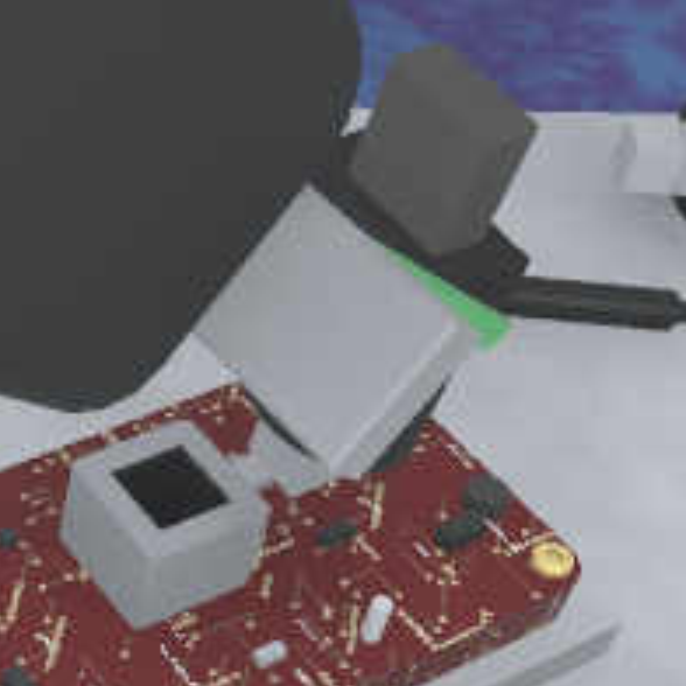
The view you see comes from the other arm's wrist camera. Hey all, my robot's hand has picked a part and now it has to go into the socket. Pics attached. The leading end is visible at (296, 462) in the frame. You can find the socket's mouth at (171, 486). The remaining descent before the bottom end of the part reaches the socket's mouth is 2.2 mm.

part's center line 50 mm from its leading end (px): (402, 230)
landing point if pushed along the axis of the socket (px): (293, 472)
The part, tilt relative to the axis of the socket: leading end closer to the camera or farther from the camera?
farther
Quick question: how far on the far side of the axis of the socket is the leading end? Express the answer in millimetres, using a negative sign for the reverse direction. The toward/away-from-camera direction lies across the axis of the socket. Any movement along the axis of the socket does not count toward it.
10.6
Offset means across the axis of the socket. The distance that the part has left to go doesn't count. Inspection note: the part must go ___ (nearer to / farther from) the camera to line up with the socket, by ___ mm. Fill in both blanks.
Nearer to, 10.6 mm
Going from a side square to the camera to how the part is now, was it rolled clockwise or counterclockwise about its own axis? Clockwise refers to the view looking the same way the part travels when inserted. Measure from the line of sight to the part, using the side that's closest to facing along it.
clockwise
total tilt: 5 degrees
